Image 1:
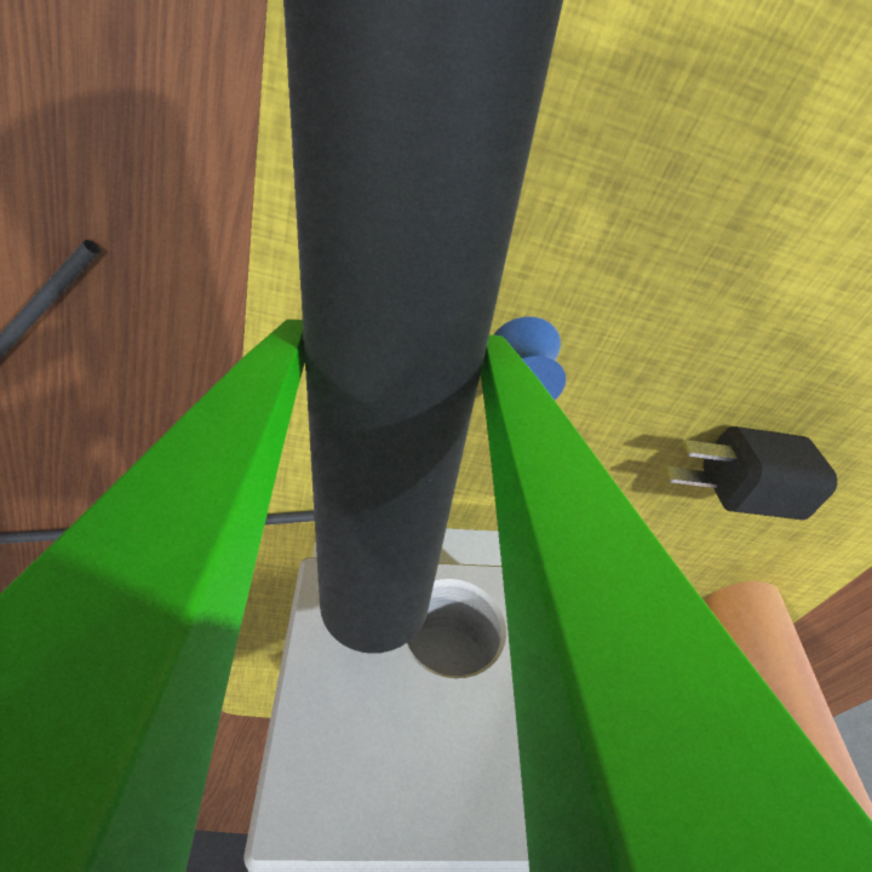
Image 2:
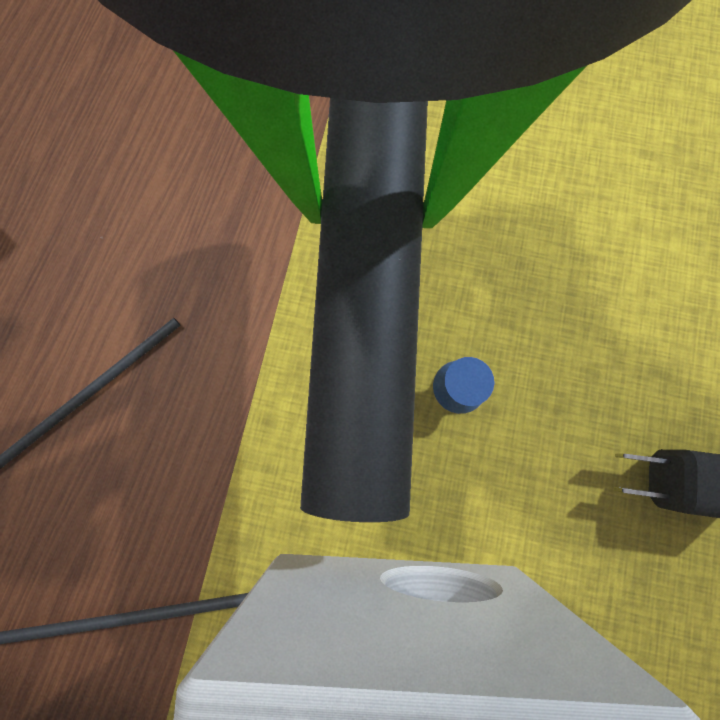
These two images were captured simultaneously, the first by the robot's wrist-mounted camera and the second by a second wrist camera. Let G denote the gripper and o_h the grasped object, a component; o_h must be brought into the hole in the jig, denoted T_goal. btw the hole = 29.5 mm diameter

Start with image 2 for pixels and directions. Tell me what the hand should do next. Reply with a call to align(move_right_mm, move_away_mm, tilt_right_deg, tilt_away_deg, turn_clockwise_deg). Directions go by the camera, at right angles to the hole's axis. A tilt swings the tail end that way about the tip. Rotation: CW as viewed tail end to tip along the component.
align(23.4, 5.6, -1, 3, 0)
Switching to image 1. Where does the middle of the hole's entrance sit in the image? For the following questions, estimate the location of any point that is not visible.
(453, 625)
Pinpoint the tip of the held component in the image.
(374, 600)
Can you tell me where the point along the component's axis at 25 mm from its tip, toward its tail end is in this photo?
(379, 548)
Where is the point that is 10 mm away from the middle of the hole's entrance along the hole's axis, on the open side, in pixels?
(457, 607)
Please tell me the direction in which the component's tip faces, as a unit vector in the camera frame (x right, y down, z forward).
[-0.12, 0.70, 0.70]
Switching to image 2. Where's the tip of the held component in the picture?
(354, 509)
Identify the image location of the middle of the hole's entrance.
(440, 581)
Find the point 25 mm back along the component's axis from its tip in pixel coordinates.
(360, 416)
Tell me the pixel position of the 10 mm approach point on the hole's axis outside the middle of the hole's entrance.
(440, 542)
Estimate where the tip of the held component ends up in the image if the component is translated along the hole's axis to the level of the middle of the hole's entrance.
(351, 581)
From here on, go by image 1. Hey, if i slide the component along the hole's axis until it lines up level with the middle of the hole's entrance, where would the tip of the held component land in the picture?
(372, 633)
